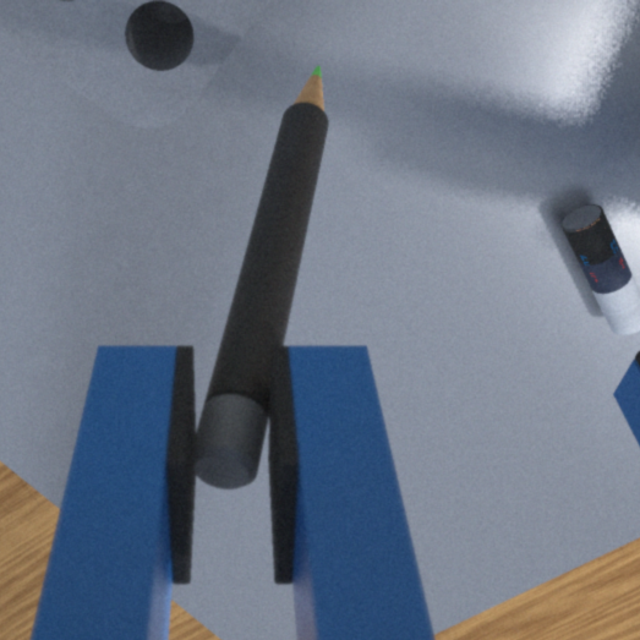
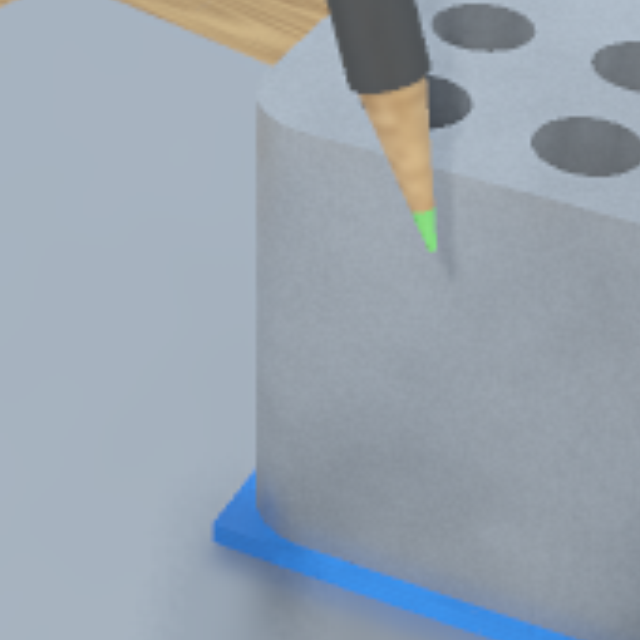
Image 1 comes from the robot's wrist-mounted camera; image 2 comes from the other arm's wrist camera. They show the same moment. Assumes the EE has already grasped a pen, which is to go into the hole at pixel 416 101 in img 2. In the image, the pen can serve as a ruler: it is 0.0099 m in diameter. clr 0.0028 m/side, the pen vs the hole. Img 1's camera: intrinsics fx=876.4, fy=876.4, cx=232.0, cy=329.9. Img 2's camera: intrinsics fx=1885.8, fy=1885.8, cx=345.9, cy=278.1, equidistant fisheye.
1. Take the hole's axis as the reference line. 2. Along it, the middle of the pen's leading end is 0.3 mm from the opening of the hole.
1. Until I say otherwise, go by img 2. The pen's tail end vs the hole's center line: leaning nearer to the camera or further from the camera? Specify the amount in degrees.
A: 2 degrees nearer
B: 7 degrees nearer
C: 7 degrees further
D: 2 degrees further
C
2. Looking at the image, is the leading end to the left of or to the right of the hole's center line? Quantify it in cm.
right, 0.32 cm
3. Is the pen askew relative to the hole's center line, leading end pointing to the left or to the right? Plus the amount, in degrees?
right, 16 degrees
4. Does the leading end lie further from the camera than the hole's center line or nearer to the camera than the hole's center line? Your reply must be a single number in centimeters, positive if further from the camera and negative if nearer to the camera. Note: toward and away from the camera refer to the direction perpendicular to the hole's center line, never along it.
-3.64
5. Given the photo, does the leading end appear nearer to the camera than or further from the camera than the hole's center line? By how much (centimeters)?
nearer, 3.64 cm
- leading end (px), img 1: [318, 67]
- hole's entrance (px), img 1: [159, 36]
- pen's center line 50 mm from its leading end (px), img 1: [286, 201]
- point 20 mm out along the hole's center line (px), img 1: [152, 61]
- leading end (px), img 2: [432, 249]
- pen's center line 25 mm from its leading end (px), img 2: [385, 59]
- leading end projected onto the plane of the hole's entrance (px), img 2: [432, 251]
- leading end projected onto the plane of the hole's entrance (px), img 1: [318, 67]
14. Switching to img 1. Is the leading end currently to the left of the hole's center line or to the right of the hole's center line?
right
